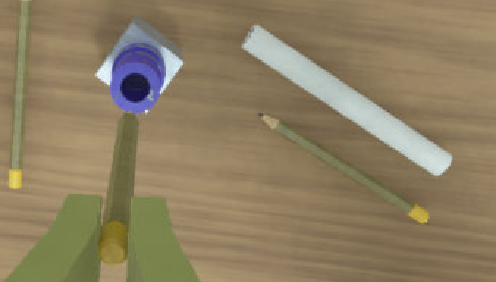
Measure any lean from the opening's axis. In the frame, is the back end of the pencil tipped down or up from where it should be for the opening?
down
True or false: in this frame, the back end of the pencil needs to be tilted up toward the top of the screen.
True
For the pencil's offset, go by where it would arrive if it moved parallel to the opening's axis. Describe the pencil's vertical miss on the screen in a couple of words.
Too far down
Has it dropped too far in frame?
Yes
